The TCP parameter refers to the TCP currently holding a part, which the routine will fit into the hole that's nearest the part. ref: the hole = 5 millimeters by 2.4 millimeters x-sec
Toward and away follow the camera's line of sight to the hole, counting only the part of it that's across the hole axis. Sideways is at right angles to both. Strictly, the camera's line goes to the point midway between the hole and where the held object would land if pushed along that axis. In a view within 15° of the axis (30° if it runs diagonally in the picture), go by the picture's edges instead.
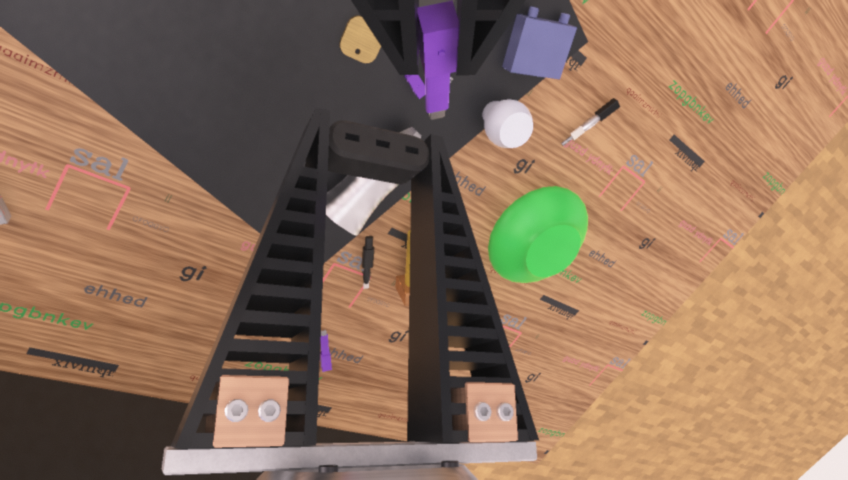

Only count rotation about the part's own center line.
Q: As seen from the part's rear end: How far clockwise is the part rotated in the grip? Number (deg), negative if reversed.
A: -14
